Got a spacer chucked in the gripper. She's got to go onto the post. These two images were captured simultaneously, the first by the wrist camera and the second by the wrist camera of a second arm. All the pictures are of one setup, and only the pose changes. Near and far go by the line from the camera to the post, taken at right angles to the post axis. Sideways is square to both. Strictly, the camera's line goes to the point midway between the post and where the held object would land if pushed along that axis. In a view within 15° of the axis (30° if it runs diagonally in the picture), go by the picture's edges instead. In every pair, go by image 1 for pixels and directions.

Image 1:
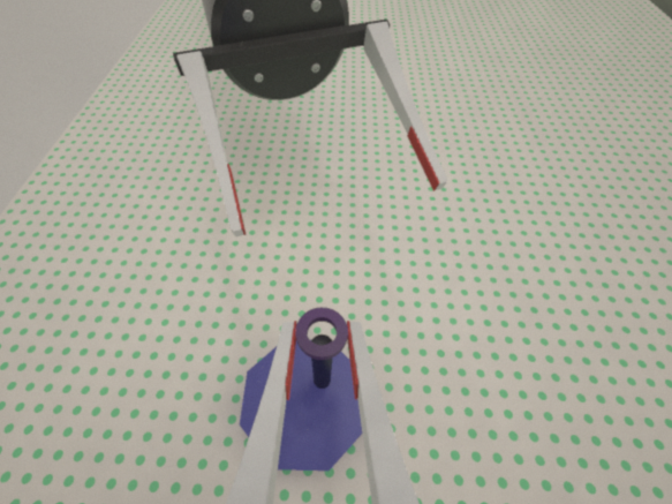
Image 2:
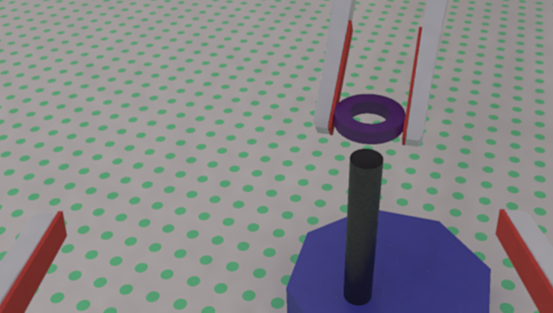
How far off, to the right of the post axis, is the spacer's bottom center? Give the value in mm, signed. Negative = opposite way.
0
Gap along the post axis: 12 mm

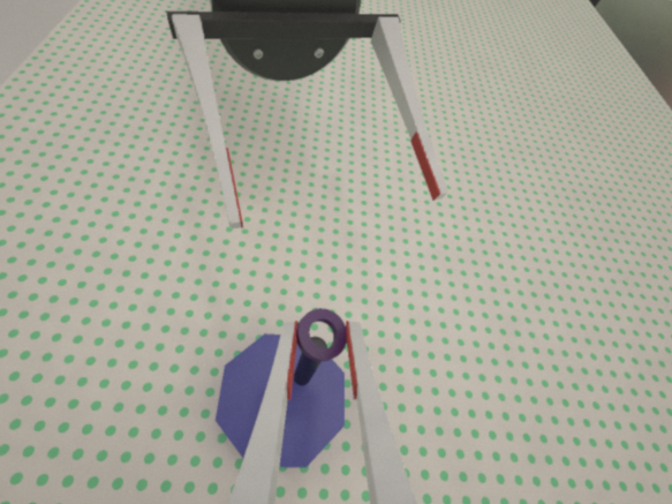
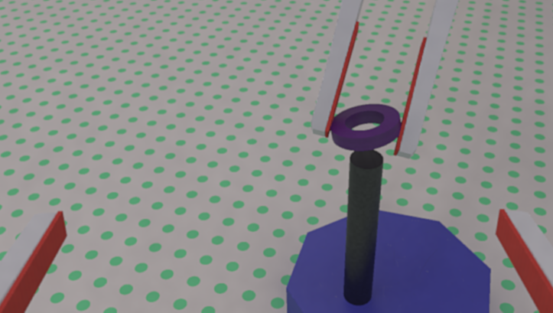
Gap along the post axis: 10 mm

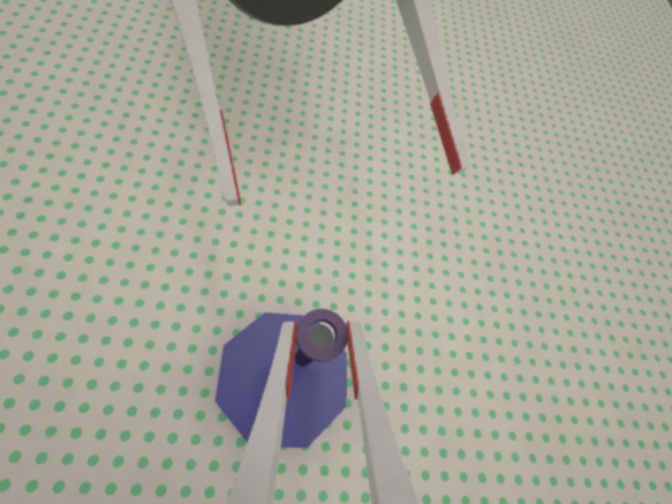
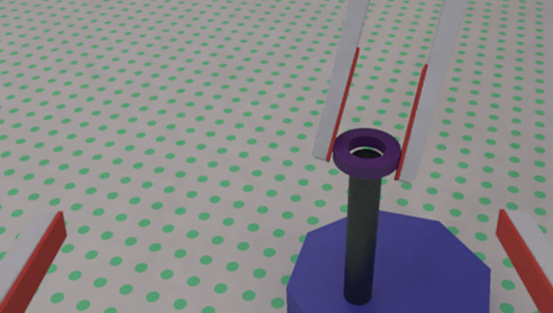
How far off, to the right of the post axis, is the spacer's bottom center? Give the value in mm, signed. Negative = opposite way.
0
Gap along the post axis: 0 mm

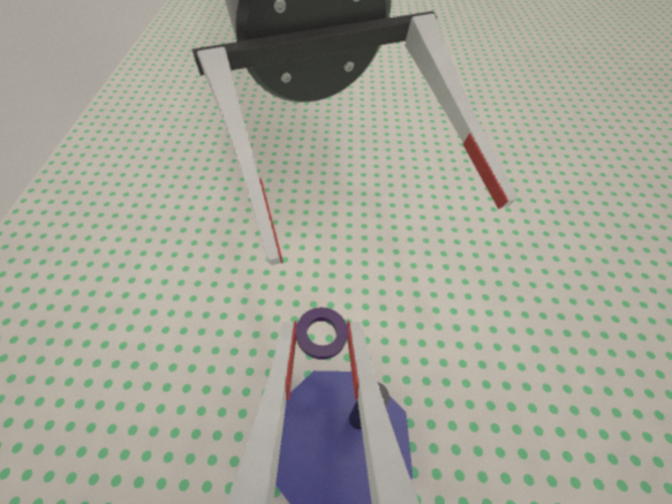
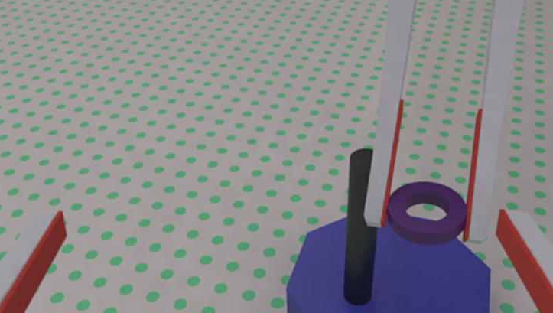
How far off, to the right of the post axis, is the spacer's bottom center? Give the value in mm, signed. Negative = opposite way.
-23
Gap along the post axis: 1 mm

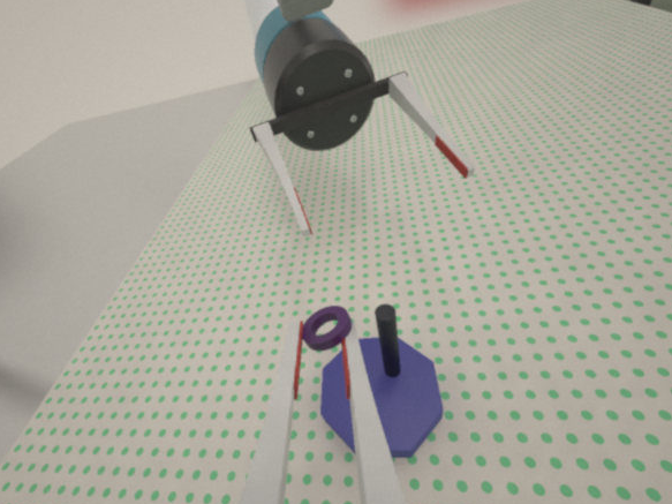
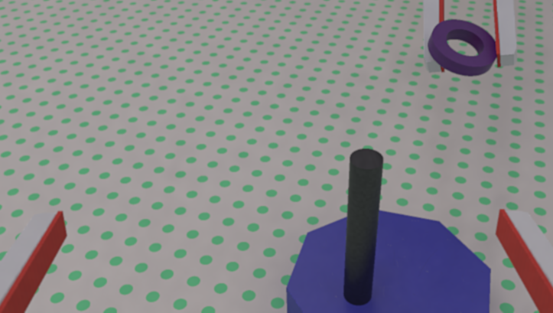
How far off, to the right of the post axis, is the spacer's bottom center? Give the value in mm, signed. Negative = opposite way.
-24
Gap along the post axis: 24 mm
